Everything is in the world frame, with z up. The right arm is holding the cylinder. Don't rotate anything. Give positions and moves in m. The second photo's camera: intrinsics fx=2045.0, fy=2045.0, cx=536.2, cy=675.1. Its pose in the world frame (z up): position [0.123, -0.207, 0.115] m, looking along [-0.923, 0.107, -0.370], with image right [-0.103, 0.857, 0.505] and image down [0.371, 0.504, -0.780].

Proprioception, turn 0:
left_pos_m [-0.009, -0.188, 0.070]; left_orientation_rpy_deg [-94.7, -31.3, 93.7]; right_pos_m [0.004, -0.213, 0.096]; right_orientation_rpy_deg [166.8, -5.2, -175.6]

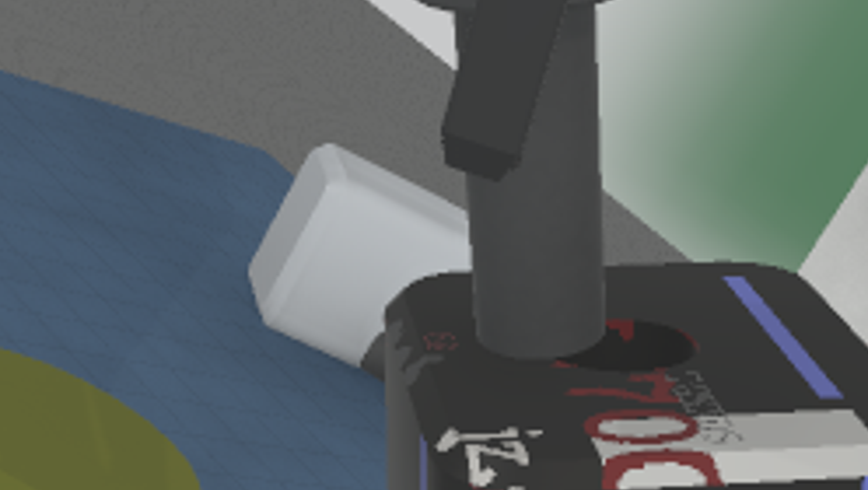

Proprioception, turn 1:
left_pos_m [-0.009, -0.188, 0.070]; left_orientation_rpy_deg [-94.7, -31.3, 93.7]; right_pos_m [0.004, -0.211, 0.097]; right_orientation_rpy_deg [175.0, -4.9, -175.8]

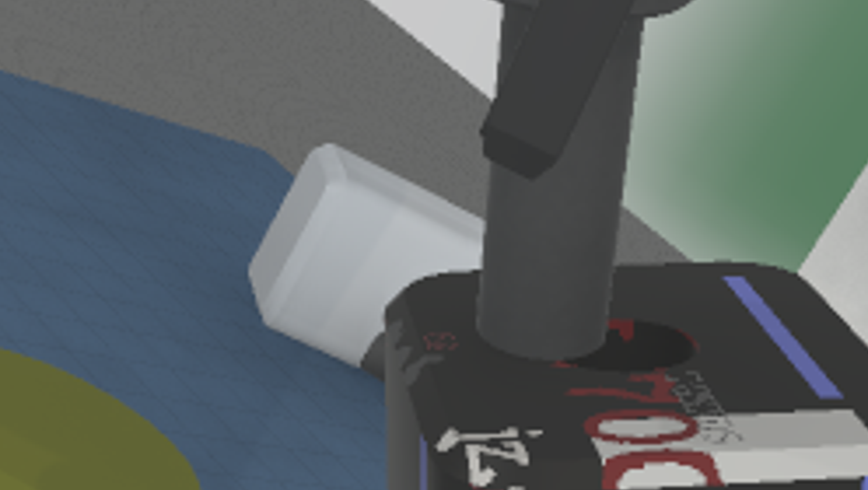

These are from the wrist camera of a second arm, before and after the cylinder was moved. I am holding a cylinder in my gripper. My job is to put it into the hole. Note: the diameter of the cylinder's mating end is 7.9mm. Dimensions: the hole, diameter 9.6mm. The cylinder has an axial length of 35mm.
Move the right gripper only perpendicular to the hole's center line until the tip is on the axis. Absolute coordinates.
[0.004, -0.207, 0.099]
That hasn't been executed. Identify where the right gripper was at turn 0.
[0.004, -0.213, 0.096]
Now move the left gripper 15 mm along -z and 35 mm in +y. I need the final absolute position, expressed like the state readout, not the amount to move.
[-0.009, -0.153, 0.055]
